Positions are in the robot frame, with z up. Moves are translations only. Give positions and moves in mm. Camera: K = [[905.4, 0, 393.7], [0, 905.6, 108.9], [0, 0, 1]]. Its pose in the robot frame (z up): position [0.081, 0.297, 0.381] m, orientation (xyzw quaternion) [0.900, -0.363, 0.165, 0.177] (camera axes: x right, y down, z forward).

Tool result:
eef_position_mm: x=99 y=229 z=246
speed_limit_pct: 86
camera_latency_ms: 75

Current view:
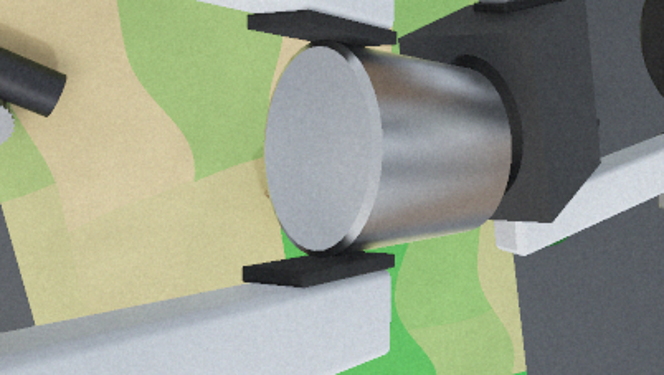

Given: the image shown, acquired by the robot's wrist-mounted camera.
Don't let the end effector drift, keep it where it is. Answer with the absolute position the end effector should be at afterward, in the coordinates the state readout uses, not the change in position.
x=99 y=229 z=246

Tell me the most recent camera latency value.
75 ms
